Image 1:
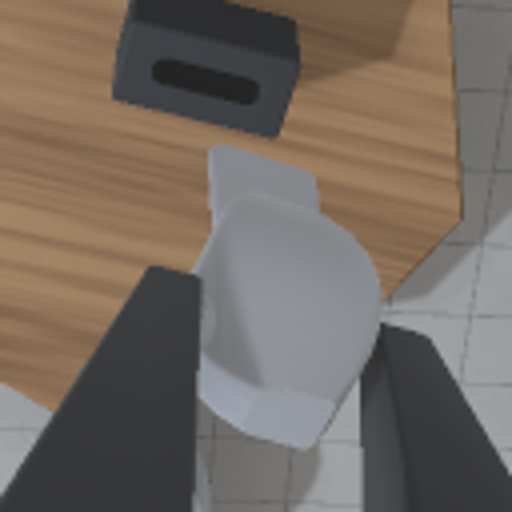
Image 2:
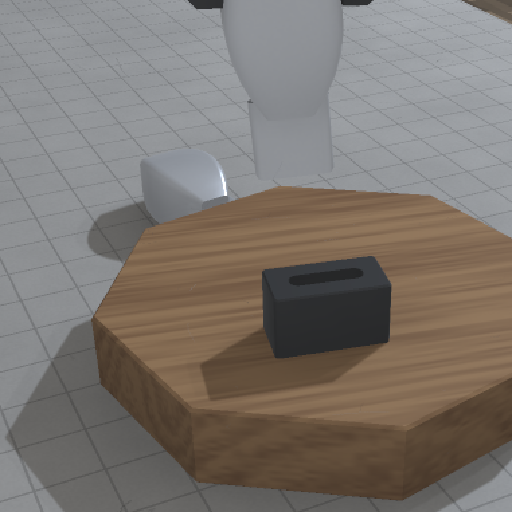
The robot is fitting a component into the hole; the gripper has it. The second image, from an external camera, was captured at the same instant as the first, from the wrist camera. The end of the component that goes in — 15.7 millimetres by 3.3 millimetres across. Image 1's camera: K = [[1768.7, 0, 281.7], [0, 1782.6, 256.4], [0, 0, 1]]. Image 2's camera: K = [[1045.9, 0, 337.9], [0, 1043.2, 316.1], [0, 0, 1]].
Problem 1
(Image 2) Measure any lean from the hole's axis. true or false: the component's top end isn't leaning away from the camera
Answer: false

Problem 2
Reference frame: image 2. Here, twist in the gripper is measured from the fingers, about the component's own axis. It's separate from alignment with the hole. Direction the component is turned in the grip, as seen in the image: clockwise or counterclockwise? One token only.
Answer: clockwise

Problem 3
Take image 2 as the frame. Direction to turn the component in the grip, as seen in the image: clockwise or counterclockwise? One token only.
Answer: counterclockwise

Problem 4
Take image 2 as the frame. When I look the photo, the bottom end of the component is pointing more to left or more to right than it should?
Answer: right

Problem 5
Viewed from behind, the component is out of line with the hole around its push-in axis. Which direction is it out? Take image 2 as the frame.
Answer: Clockwise

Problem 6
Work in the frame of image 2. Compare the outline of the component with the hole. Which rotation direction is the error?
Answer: Clockwise

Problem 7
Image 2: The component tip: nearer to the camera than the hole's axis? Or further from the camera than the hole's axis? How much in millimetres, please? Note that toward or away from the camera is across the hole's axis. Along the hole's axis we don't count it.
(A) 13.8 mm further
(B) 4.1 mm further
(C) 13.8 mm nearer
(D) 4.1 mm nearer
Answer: D

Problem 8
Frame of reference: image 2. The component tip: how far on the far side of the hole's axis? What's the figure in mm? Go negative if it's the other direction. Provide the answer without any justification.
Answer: -4.1

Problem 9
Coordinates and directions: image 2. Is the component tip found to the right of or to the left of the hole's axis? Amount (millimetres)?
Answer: Left, 6.3 mm

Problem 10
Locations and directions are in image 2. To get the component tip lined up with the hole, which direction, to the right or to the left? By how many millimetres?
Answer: Right, 6.3 mm
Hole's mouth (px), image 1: x=206, y=81
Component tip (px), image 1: x=261, y=166
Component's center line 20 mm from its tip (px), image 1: x=271, y=257
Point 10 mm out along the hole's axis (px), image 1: x=206, y=113
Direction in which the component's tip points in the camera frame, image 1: [-0.07, -0.61, 0.79]
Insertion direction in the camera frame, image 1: [-0.04, -0.53, 0.85]
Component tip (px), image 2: x=295, y=173
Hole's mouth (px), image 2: x=326, y=276
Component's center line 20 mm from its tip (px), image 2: x=286, y=75
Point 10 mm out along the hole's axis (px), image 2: x=326, y=236
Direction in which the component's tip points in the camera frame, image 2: [0.07, 0.87, 0.49]
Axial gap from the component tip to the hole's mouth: 26.4 mm
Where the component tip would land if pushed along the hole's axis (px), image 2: x=296, y=286
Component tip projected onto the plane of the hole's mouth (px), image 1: x=256, y=78

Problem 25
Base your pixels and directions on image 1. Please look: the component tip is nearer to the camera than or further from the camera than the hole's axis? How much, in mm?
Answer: Nearer, 0.3 mm

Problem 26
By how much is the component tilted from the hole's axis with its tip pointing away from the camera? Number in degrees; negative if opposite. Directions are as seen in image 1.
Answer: -5

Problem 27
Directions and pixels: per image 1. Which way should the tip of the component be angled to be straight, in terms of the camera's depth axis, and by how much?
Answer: Away from the camera, 5°
